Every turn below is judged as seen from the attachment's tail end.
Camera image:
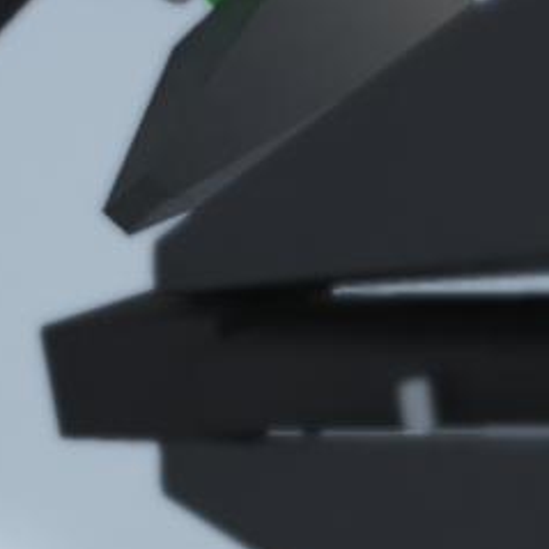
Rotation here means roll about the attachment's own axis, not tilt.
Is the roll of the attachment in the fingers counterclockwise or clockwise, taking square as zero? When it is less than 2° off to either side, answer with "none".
Counterclockwise
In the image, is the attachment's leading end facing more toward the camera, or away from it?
Away
